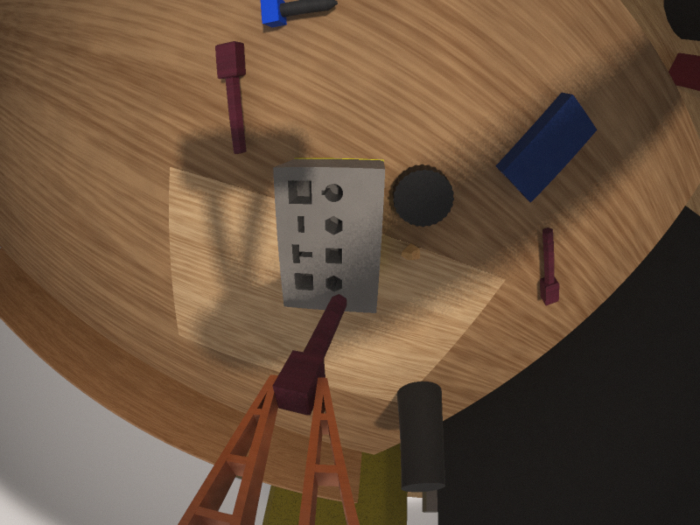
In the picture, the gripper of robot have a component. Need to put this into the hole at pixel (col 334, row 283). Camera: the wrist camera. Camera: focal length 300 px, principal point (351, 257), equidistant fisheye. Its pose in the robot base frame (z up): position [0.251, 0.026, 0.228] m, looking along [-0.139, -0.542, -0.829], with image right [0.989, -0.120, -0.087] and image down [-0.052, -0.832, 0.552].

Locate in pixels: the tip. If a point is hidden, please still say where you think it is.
(339, 300)

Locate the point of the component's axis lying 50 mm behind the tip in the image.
(316, 348)

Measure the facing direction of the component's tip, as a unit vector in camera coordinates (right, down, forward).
[0.22, -0.41, 0.89]

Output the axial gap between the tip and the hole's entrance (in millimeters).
13.1 mm

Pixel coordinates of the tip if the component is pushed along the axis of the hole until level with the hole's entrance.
(341, 290)

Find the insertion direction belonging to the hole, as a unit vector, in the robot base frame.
[-0.02, -0.16, -0.99]

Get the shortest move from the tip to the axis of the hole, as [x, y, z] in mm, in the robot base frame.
[-4.9, 6.1, -0.9]

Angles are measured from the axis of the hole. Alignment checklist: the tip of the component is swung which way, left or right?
right

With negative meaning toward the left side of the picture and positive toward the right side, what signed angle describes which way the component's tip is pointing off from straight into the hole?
+7°

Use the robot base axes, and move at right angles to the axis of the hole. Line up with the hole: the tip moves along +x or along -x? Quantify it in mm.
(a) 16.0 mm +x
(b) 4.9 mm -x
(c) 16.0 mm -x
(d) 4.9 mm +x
b

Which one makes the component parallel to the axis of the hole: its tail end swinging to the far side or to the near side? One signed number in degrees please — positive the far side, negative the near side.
-2

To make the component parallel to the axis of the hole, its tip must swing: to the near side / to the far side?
far side

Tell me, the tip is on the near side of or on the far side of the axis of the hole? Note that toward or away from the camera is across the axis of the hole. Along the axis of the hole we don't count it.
far side
